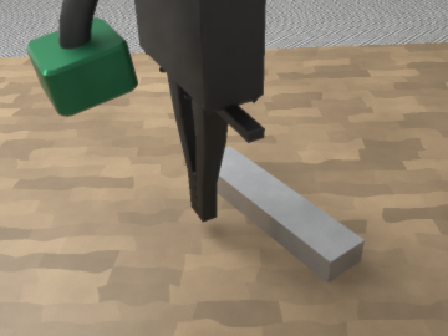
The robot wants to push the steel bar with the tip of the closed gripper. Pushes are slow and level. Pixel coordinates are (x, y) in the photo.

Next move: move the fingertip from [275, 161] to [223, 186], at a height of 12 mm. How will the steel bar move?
It slides, and turns counterclockwise by about 30° (seen from above).
